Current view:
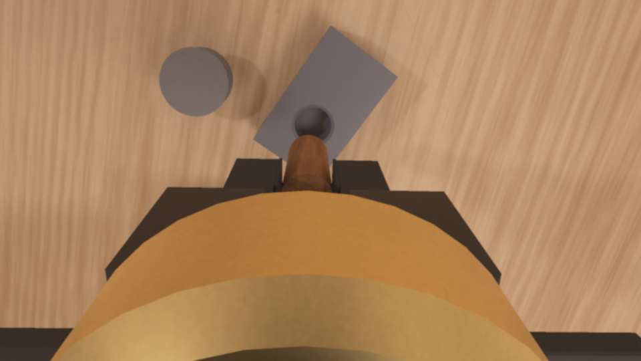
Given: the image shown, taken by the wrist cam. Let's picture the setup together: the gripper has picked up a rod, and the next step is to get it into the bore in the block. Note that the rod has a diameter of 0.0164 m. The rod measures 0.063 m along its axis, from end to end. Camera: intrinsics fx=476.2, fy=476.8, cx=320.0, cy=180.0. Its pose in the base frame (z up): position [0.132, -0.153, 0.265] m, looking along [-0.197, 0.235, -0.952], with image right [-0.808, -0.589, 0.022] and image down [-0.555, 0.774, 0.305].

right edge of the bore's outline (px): [331, 125]
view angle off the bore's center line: 11°

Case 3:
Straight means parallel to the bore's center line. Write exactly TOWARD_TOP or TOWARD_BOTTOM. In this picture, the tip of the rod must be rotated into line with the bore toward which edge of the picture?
TOWARD_TOP

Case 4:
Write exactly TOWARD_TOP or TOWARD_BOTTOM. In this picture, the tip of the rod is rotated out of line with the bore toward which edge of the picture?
TOWARD_BOTTOM
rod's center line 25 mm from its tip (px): [307, 168]

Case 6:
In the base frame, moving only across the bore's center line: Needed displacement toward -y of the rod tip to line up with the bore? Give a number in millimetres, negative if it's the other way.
4.1

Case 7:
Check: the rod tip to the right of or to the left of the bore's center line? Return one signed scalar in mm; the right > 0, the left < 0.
-2.4

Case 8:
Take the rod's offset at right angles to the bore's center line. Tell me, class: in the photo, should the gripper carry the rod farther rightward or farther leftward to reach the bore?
It should carry it farther rightward.
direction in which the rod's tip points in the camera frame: [-0.02, -0.28, 0.96]
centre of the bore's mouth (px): [313, 126]
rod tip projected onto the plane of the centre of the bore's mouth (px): [308, 132]

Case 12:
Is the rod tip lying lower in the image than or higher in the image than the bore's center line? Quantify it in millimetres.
3.3 mm lower

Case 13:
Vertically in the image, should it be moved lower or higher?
Higher

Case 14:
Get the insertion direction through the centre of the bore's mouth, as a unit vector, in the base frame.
[0.00, 0.00, -1.00]
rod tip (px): [308, 153]

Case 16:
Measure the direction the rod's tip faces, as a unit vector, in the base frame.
[-0.02, 0.02, -1.00]
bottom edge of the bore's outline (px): [313, 144]

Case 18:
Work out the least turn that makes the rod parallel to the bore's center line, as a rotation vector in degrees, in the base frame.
[-1, -1, 0]
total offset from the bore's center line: 4.1 mm
